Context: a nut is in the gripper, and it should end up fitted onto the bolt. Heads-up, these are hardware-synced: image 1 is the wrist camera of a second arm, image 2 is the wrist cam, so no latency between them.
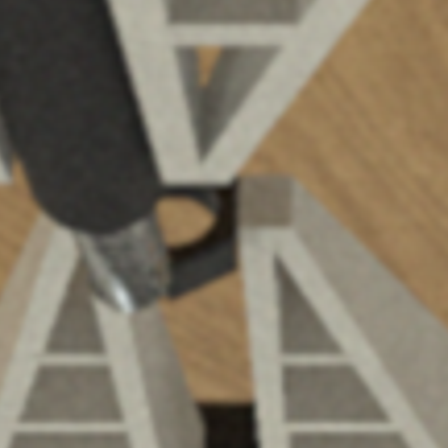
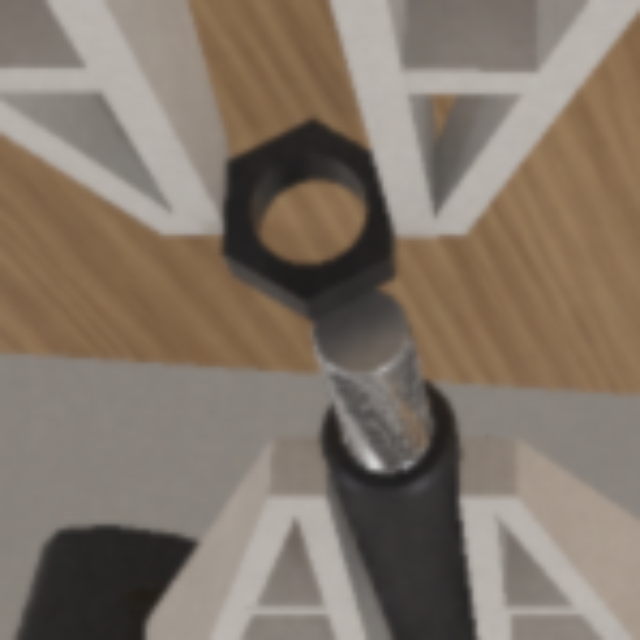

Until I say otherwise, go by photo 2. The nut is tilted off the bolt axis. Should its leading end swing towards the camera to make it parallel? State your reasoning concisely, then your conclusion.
Leading end at (316, 233)
10 mm back along its center line: (300, 182)
If it were straight, that would be at (296, 163)
The difference has a component of 18.7 px towards the camera
At about 16.37 px/mm, that's 18.7 / 16.37 = 1.1 mm
Its tail end leans asin(1.1 / 10) = 6° that way, so its leading end points away from the camera
=> Yes
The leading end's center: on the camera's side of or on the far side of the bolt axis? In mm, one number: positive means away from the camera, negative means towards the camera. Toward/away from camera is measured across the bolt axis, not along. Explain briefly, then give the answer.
Photo 2: leading end at (316, 233), bolt at (360, 330)
Photo 1: leading end at (172, 204), bolt at (130, 276)
Let g be the gap along the axis, d the offset away from photo 2's camera, and s the offset to the right in photo 2
s ≈ -1.0 mm
In photo 2 it looks 6.3 mm out along the axis: 0.36 g + 0.93 d + 0.01 s = 6.3
In photo 1 it looks -4.2 mm out along the axis: 0.35 g - 0.77 d - 0.52 s = -4.2
Solving: g = 0.8 mm, d = 6.5 mm
=> 6.5
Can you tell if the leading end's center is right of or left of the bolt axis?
Left
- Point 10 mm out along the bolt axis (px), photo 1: (143, 320)
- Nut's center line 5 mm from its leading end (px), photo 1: (175, 235)
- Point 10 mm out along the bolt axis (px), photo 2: (343, 266)
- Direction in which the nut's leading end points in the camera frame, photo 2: [-0.05, 0.27, 0.96]
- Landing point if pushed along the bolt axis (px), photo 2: (317, 238)
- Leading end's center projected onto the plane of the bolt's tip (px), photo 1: (172, 201)
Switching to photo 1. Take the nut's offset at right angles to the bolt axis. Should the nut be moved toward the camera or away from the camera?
toward the camera
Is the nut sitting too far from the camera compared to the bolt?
Yes
